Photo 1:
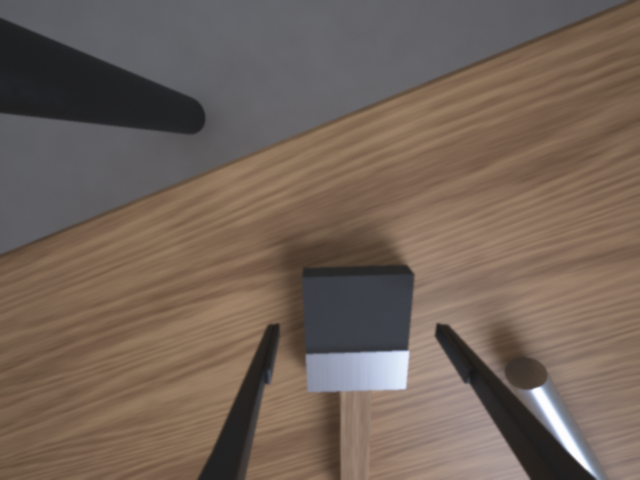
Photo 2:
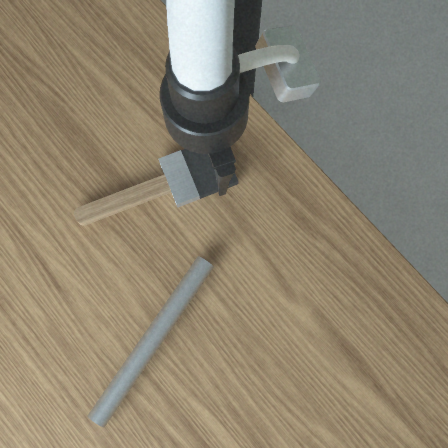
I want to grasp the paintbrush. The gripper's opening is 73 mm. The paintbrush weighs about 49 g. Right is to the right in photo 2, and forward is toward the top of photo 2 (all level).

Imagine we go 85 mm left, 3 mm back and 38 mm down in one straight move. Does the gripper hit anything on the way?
Yes
